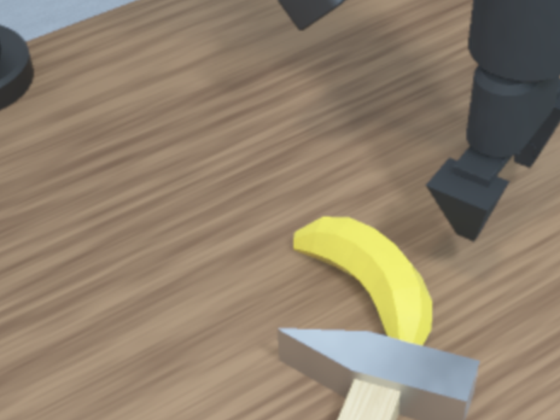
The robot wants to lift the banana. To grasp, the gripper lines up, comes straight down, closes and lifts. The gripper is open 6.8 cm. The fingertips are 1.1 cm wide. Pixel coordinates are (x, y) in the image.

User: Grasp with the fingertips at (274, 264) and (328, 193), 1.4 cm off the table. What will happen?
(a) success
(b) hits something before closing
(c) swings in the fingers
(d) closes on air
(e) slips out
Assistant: e
